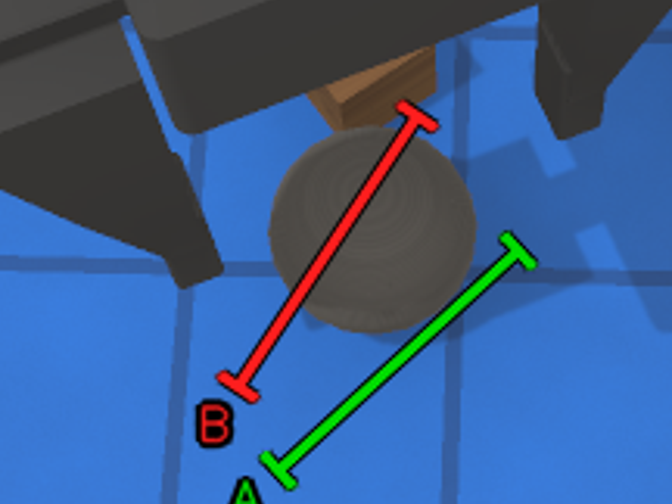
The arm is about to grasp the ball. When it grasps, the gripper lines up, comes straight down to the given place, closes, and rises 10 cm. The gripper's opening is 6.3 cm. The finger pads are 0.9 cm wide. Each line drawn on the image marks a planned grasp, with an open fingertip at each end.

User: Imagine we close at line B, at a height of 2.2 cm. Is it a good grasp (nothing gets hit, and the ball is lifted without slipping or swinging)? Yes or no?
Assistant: Yes
